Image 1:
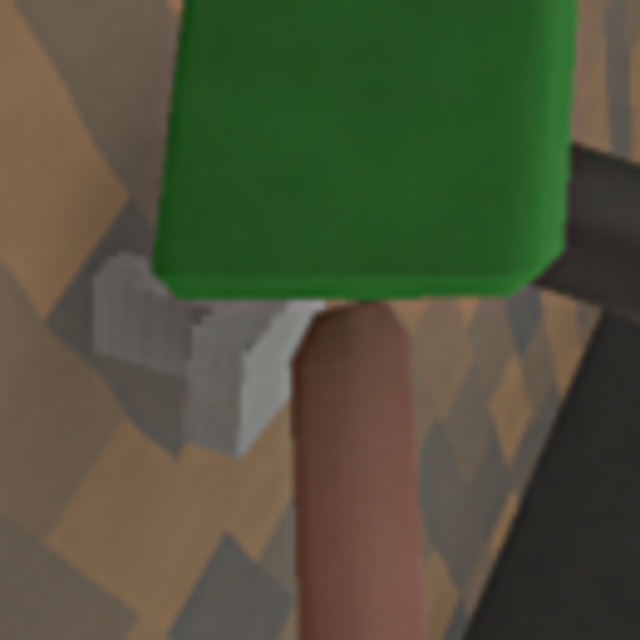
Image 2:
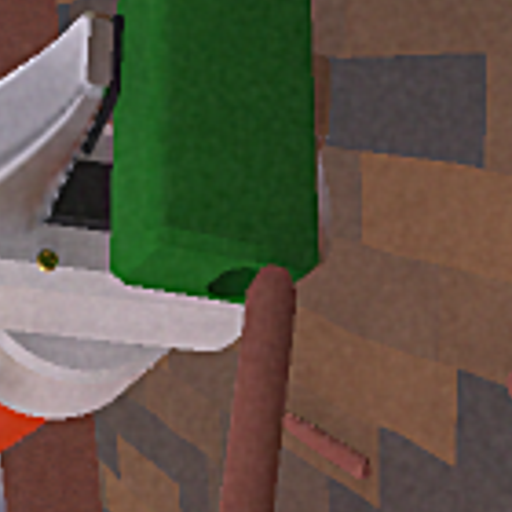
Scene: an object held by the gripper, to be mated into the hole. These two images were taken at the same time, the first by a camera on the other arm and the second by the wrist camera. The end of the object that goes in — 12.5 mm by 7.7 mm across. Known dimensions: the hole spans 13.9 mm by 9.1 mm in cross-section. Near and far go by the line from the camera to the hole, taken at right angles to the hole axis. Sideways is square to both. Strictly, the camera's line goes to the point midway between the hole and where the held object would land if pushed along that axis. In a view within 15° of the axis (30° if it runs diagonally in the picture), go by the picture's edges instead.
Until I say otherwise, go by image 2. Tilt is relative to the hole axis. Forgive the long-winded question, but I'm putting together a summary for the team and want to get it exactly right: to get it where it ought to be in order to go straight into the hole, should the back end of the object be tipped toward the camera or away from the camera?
Away

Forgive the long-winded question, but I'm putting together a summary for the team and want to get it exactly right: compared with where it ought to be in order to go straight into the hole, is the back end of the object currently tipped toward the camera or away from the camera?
Toward

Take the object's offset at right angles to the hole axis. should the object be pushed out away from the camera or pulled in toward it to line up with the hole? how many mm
pushed out away from the camera, 10.9 mm

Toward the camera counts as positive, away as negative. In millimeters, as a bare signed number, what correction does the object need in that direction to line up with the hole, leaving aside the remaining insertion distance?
-10.9

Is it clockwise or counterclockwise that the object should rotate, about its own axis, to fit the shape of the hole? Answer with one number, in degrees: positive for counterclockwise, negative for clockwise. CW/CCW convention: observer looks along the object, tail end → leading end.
-22

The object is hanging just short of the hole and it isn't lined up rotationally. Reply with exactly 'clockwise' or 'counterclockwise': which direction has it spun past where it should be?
counterclockwise

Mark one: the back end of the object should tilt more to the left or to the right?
right

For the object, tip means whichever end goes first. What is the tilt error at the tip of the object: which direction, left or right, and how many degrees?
Right, 7°
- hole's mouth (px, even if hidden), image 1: (312, 286)
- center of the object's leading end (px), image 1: (350, 305)
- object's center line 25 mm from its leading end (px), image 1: (362, 586)
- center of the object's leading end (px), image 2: (273, 276)
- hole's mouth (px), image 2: (239, 283)
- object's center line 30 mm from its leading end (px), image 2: (252, 459)
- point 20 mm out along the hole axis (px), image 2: (240, 398)
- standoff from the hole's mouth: 3.3 mm
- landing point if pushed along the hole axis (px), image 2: (273, 256)
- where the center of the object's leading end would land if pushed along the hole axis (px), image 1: (353, 269)
